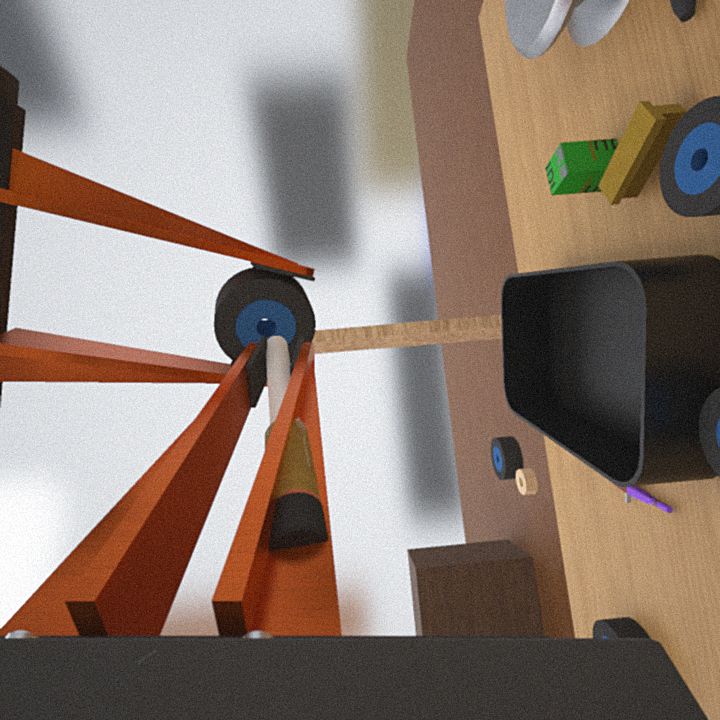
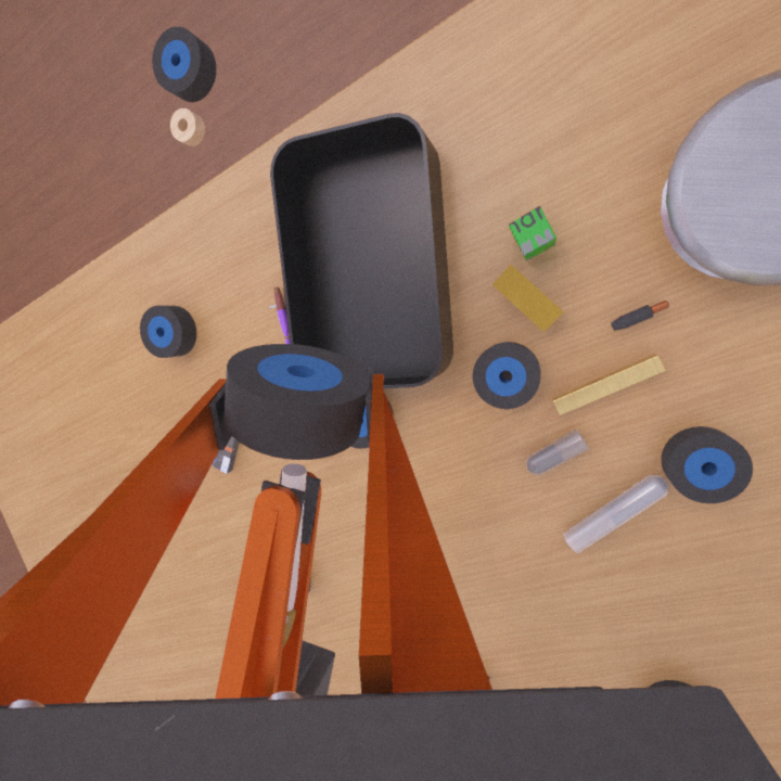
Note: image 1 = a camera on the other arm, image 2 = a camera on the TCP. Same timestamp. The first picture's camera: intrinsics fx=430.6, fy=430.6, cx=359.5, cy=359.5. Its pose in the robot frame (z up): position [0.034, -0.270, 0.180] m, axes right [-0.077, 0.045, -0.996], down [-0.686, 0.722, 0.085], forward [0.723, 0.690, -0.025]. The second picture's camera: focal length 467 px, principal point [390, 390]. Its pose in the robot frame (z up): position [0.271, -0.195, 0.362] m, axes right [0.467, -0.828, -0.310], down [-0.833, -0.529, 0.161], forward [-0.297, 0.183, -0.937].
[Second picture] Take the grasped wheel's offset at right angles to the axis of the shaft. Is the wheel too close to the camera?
Yes.

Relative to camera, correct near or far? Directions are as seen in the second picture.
Far

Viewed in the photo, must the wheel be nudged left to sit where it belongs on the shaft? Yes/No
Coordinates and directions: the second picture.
No

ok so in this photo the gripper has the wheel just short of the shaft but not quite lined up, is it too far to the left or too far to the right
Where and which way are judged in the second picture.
too far to the left

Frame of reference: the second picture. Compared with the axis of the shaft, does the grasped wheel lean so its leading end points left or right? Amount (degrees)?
Left, 3°

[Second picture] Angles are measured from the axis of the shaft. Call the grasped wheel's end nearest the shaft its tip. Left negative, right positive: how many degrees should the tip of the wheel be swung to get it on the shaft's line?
3°

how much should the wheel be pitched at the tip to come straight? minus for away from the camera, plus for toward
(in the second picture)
+4°

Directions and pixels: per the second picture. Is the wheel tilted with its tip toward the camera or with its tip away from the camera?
It's tilted 4° with its tip away from the camera.
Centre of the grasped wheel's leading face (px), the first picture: [266, 327]
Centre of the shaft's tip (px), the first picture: [276, 345]
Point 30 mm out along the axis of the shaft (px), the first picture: [273, 322]
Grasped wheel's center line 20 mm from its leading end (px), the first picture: [263, 311]
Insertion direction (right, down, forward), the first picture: [0.21, 0.41, -0.89]
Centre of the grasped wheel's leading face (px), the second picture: [294, 422]
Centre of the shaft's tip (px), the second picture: [294, 469]
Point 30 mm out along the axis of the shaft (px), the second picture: [299, 398]
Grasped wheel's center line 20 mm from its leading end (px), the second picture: [300, 371]
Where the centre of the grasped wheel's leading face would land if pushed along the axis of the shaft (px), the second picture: [290, 474]
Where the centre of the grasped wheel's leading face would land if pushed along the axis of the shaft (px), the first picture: [267, 345]

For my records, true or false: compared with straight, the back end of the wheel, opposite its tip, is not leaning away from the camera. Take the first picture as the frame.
True
